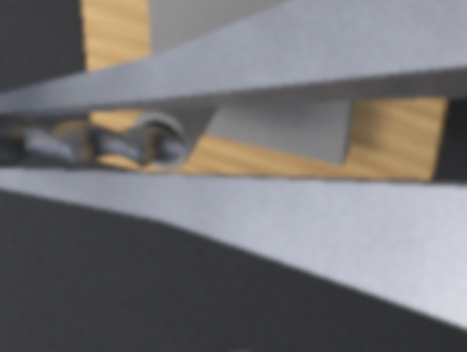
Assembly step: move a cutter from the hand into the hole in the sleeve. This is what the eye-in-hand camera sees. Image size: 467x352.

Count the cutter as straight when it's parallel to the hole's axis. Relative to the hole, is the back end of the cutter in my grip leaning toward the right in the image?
No

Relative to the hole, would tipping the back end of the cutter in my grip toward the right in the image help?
Yes

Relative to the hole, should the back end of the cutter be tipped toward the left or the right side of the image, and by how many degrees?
Toward the right side, 26 degrees

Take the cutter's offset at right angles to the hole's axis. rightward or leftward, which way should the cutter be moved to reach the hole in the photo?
leftward

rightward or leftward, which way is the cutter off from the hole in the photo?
rightward

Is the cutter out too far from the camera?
No

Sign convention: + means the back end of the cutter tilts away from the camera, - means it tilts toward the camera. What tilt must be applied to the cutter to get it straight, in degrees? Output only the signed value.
+21

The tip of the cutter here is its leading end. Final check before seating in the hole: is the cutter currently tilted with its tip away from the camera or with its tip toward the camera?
It is tilted with its tip 21° away from the camera.

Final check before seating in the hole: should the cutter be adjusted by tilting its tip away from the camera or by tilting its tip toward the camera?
It should be adjusted by tilting its tip 21° toward the camera.
